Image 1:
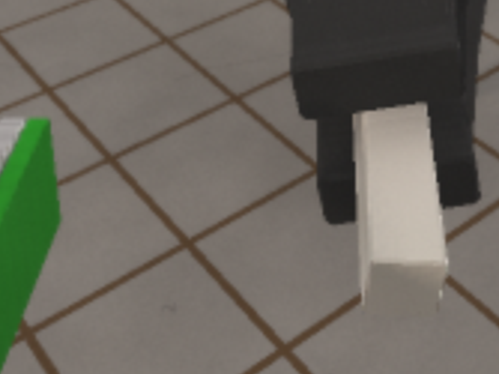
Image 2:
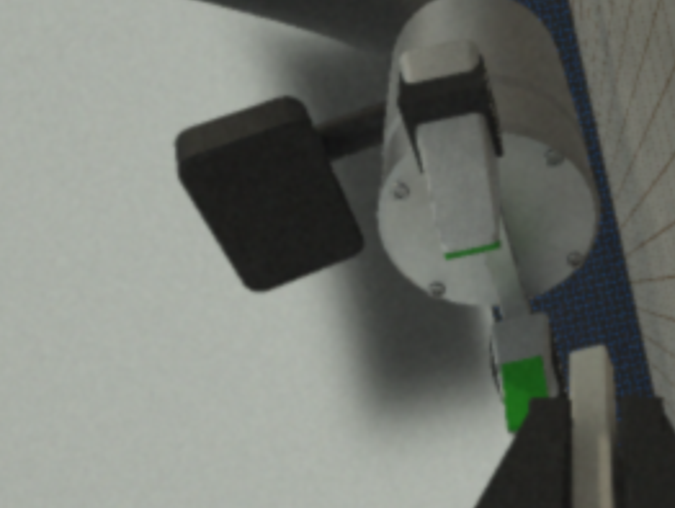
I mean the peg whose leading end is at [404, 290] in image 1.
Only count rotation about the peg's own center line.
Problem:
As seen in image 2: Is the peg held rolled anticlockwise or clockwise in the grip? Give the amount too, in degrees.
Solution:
anticlockwise, 16 deg
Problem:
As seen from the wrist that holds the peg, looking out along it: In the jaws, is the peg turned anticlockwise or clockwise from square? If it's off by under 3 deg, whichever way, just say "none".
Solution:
anticlockwise
